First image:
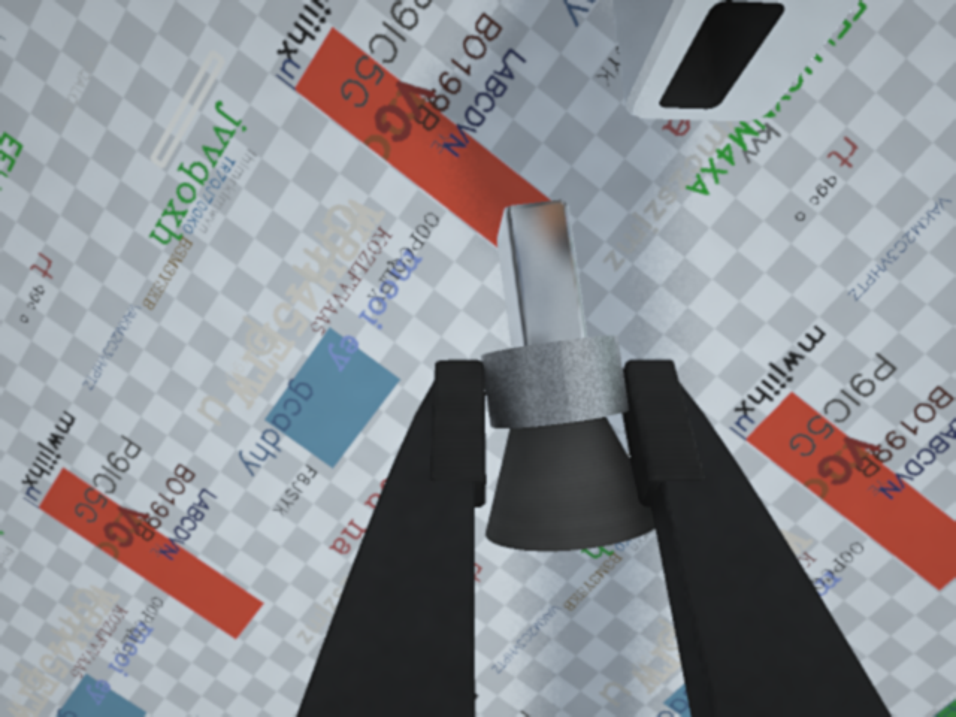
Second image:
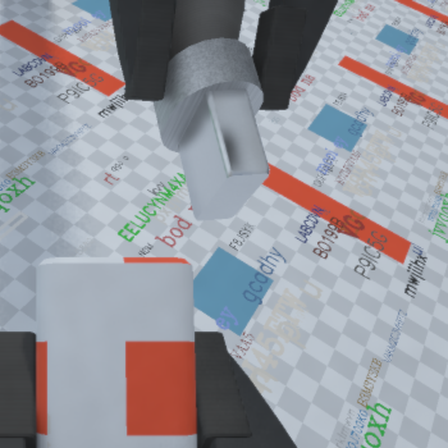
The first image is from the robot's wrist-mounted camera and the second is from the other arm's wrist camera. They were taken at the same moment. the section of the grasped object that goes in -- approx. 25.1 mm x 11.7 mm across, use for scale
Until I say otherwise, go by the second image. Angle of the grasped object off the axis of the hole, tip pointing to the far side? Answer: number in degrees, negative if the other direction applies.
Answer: -11
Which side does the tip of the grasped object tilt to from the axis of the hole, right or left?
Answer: Right
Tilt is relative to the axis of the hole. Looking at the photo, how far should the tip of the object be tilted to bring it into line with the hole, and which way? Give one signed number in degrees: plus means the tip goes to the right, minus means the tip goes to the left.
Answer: -10°
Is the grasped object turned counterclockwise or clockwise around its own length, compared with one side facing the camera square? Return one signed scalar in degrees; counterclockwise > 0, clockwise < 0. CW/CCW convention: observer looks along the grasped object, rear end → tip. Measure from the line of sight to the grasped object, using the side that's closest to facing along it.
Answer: 29
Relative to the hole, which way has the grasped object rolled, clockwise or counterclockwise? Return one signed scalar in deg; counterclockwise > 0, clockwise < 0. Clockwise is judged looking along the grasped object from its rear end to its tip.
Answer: 5
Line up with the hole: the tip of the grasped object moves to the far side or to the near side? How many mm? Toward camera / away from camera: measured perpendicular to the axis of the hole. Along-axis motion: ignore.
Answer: 26.9 mm to the near side
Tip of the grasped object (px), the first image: (528, 220)
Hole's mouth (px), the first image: (716, 60)
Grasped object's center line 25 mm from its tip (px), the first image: (546, 346)
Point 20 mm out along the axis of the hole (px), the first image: (733, 155)
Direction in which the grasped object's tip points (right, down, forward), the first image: [-0.13, -0.99, 0.04]
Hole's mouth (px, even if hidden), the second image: (119, 271)
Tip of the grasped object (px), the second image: (230, 198)
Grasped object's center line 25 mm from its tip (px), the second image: (210, 121)
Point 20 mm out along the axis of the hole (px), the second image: (118, 186)
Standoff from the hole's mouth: 22.4 mm
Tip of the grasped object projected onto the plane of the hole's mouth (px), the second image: (232, 281)
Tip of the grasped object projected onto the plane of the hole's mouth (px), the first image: (521, 123)
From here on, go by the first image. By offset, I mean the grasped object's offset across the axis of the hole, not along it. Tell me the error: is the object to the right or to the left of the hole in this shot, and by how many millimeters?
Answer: To the left, 37.6 millimeters
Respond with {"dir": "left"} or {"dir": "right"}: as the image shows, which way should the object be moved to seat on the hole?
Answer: {"dir": "right"}
